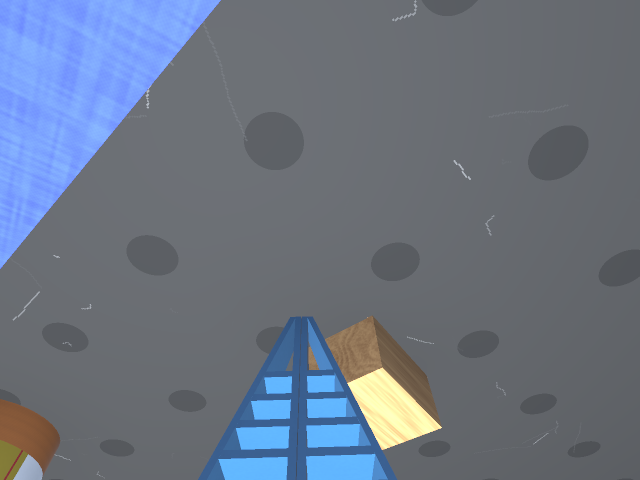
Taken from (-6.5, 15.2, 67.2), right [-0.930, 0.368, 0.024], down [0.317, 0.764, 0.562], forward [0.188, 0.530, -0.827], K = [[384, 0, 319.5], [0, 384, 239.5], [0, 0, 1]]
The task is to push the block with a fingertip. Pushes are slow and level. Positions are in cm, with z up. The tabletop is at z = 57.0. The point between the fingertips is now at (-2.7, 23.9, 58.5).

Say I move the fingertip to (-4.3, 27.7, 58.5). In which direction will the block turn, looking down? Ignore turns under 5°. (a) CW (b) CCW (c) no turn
a

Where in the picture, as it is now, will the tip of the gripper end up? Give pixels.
(381, 383)
